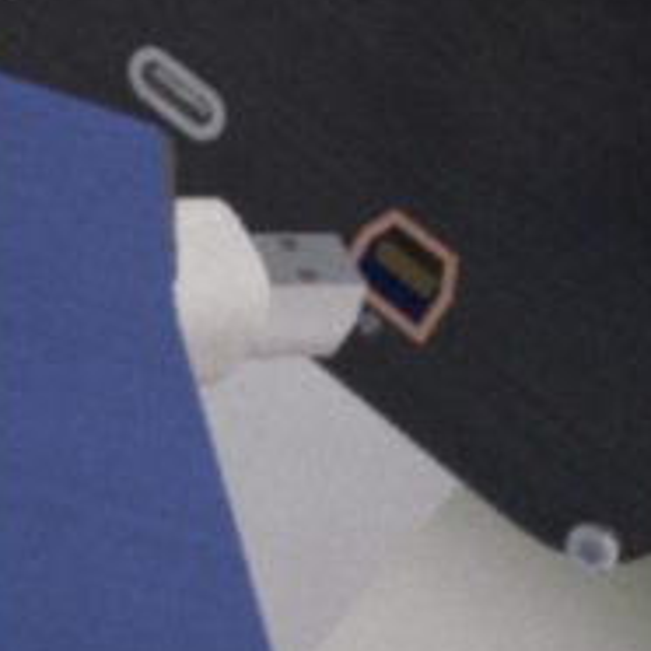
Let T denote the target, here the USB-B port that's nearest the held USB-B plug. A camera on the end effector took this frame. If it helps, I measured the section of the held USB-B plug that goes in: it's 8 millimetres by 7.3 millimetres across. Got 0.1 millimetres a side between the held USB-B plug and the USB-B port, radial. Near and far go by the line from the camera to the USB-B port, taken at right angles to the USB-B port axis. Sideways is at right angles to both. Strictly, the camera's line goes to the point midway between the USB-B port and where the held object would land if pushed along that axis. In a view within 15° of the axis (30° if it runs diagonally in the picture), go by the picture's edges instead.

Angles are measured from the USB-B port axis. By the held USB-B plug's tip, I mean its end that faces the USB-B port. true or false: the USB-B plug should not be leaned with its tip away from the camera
false

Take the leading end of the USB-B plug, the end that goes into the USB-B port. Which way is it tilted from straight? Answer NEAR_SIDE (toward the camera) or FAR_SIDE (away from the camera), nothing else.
NEAR_SIDE

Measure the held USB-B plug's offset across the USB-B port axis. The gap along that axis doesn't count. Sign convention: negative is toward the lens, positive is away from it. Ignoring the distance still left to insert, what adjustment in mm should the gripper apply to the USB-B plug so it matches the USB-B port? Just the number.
6.2

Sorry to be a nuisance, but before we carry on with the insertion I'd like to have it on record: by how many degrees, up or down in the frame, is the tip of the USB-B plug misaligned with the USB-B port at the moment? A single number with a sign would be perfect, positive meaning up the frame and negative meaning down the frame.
-25.6°

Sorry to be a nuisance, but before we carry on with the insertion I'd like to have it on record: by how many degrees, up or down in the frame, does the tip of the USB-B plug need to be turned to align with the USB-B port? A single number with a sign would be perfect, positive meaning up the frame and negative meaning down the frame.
+25.6°

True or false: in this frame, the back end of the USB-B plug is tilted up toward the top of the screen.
True

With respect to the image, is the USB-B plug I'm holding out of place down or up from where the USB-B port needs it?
up
